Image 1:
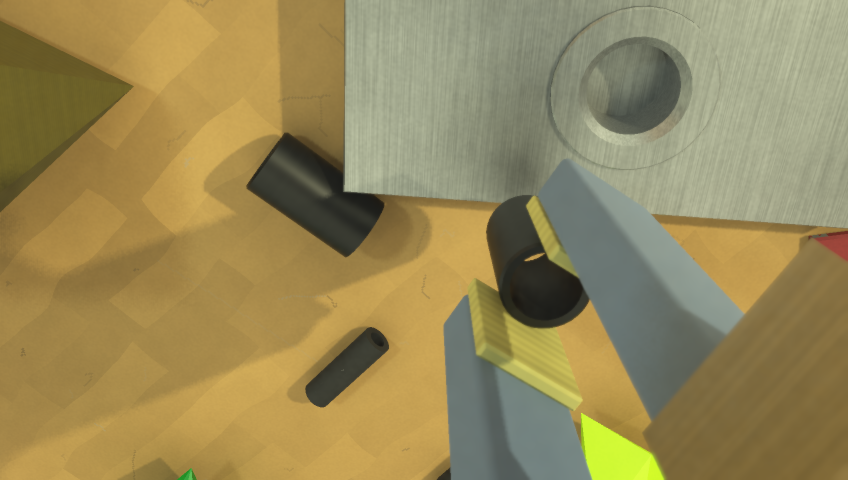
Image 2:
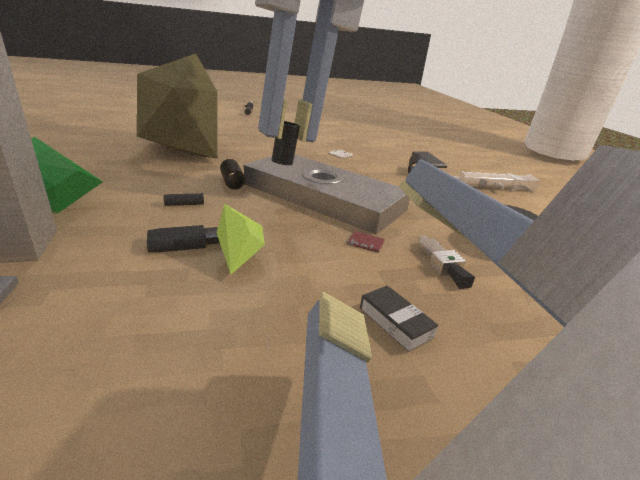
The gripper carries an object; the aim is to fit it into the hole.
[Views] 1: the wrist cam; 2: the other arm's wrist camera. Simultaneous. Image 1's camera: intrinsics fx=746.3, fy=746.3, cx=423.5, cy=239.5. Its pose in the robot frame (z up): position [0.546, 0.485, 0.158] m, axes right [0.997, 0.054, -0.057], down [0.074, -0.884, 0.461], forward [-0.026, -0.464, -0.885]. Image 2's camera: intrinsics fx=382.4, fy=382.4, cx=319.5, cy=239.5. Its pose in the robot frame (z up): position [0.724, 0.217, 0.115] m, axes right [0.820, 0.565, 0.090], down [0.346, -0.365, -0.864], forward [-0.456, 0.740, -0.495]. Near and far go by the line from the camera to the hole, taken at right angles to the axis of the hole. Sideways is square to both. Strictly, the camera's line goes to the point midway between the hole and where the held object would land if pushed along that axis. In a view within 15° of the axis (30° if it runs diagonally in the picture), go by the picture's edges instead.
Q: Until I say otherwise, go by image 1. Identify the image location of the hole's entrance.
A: [635, 93]

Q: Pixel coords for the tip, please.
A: [525, 232]

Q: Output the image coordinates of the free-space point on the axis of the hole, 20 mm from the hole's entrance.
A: [658, 127]

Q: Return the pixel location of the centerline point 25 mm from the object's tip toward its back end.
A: [544, 282]

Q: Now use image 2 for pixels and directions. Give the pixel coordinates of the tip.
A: [282, 162]

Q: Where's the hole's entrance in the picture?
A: [323, 174]

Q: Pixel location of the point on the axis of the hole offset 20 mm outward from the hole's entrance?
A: [326, 148]

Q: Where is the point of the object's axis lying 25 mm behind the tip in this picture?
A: [288, 125]

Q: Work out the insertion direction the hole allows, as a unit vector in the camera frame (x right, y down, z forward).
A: [-0.09, 0.86, 0.49]

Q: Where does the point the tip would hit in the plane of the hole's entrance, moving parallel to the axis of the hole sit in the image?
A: [281, 176]

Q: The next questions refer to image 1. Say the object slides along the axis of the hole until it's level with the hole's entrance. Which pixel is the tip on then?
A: [522, 209]

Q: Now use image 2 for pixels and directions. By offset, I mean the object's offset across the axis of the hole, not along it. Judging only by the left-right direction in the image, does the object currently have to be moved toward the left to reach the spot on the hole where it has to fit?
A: No

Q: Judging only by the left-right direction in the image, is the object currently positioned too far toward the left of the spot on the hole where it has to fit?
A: Yes

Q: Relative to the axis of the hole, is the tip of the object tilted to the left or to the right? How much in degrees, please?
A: Left, 7 degrees

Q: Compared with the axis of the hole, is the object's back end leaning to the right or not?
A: Yes

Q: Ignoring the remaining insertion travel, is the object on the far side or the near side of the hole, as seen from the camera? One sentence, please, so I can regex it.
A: It is on the near side.

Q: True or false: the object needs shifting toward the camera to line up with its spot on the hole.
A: False

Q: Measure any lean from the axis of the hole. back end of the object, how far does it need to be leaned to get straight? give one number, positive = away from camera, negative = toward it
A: -5°

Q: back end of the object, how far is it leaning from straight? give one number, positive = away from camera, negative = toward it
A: +5°
